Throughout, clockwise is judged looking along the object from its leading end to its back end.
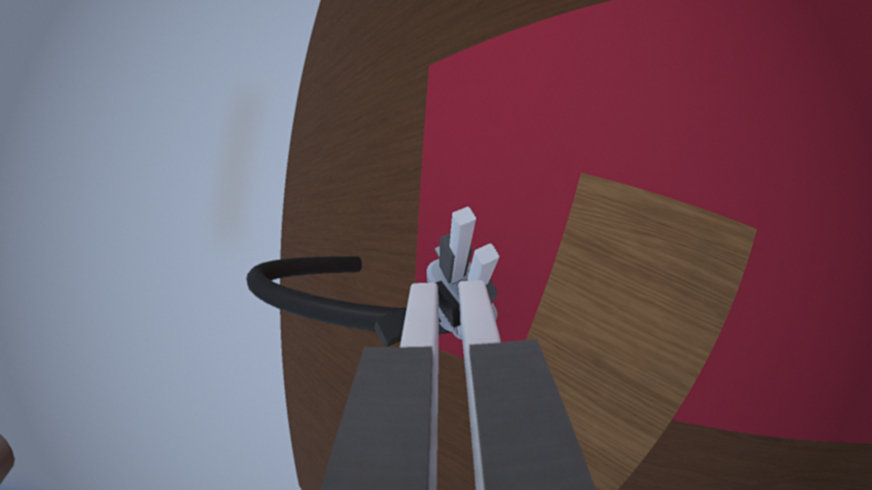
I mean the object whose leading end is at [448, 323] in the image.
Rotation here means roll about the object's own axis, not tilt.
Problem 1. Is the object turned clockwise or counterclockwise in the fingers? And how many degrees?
clockwise, 23.1°
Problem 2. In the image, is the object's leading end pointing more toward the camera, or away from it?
away
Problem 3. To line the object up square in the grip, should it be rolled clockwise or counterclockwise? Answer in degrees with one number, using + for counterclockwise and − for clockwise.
+23.1
